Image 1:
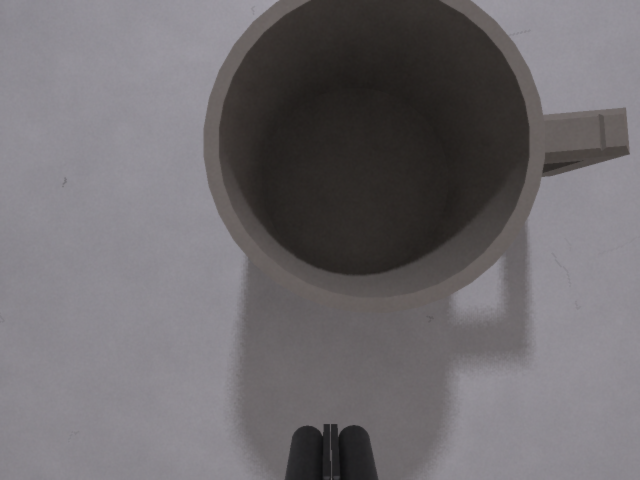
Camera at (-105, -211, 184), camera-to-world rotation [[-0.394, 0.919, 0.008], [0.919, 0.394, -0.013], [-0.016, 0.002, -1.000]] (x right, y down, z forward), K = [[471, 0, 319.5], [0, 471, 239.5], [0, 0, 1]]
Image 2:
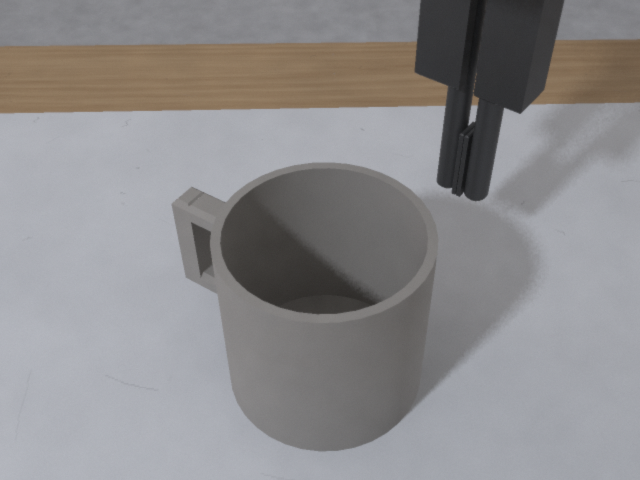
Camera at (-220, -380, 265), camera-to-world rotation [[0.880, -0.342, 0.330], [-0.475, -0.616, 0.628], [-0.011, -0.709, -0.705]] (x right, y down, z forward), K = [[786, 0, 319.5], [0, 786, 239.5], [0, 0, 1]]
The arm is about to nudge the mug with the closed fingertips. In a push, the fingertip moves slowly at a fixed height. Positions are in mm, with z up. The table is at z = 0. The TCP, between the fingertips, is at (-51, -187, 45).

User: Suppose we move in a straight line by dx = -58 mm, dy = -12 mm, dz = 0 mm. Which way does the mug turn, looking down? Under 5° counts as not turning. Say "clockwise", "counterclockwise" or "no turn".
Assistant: no turn

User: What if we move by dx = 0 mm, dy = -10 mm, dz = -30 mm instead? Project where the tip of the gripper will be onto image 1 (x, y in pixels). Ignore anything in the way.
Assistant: (303, 393)

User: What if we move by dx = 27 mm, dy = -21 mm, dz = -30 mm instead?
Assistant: (246, 451)

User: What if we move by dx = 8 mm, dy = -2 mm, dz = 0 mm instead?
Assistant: (312, 463)

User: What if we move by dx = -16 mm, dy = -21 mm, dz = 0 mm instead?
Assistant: (286, 364)

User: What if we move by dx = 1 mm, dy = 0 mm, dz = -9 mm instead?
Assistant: (328, 431)

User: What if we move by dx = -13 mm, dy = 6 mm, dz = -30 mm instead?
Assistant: (361, 377)

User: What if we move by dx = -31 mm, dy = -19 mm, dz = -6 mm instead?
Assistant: (313, 316)
